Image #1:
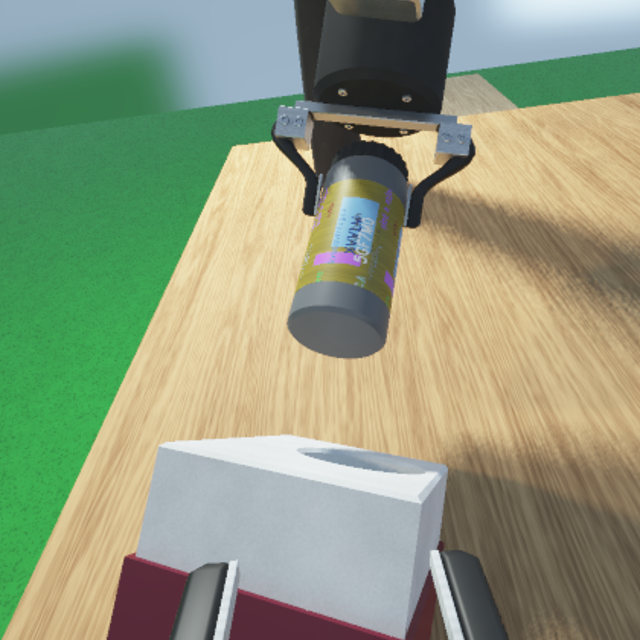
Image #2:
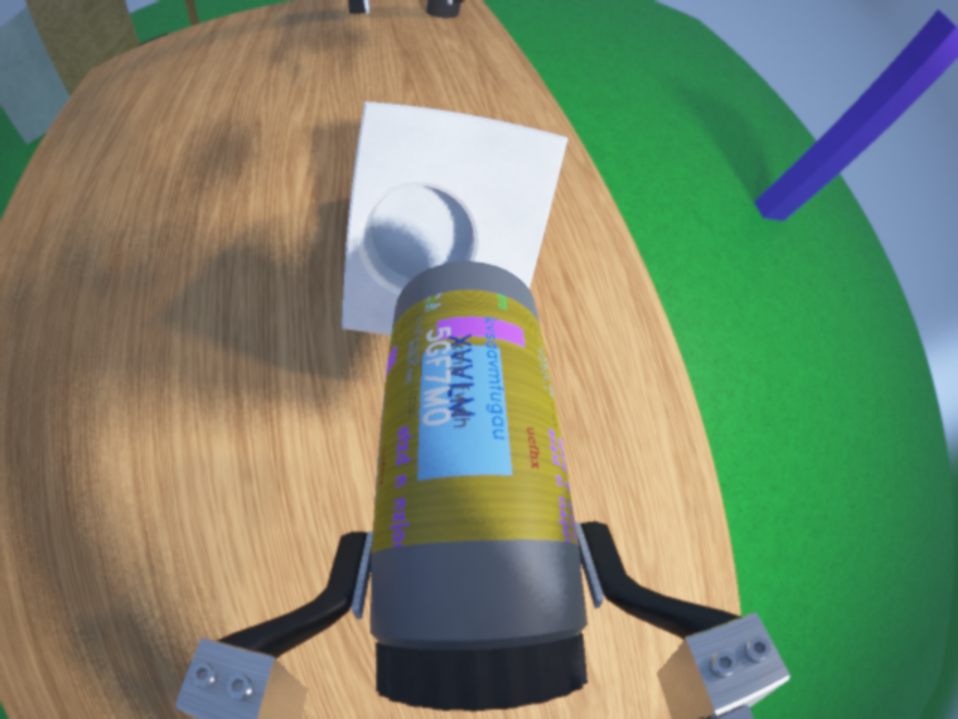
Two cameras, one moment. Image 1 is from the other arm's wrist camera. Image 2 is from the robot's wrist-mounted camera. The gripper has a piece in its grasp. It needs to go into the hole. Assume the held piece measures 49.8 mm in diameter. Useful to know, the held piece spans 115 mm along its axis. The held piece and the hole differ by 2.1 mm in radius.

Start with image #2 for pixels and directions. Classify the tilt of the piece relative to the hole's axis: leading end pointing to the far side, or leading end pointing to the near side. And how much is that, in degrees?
20 deg to the near side
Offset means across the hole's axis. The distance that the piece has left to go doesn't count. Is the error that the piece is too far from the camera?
Yes
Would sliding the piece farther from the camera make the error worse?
Yes
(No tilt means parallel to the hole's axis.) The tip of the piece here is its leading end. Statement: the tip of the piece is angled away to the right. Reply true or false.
false
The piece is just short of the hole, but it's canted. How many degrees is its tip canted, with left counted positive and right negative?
+4°
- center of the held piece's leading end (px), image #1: [335, 337]
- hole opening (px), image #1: [361, 459]
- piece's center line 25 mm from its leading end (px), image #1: [344, 295]
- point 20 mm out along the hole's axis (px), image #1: [367, 414]
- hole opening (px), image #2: [417, 242]
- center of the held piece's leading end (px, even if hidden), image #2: [465, 313]
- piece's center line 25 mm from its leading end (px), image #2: [467, 370]
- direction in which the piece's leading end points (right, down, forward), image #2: [-0.05, -0.78, 0.62]
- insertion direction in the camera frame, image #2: [-0.05, -0.52, 0.86]
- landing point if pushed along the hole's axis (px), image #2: [463, 267]
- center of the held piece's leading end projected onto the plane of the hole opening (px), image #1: [317, 448]
